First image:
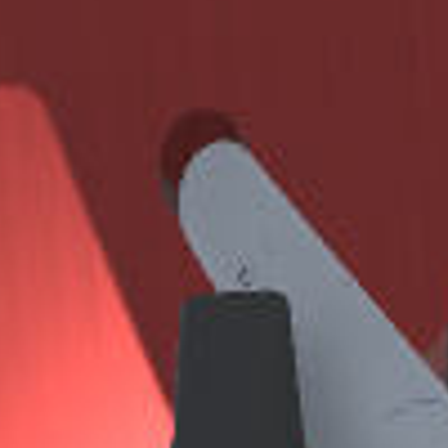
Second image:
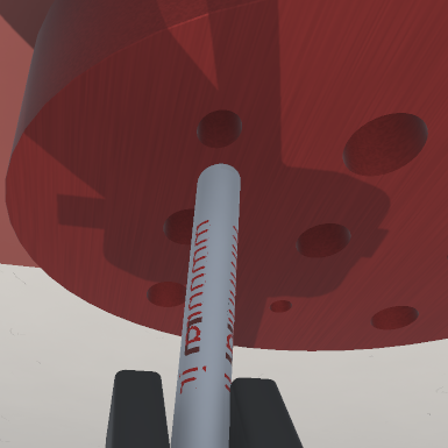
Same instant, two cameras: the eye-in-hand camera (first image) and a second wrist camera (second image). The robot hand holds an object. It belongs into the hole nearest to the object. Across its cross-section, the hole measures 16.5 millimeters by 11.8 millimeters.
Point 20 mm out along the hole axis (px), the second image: (221, 193)

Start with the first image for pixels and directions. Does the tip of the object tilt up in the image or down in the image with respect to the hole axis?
Up

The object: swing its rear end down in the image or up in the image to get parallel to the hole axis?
Up
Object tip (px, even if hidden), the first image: (222, 202)
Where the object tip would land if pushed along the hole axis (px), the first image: (211, 172)
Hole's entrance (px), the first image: (206, 172)
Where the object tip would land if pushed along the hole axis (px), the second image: (216, 129)
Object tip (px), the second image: (218, 181)
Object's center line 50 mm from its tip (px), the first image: (328, 356)
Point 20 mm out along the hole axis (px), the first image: (218, 207)

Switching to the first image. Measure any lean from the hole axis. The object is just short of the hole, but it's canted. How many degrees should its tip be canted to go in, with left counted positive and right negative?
-6°

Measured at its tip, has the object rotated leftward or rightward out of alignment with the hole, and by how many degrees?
Leftward, 6°
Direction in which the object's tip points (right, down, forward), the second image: [0.18, -0.70, 0.70]
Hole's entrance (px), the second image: (219, 129)
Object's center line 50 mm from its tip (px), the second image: (204, 379)
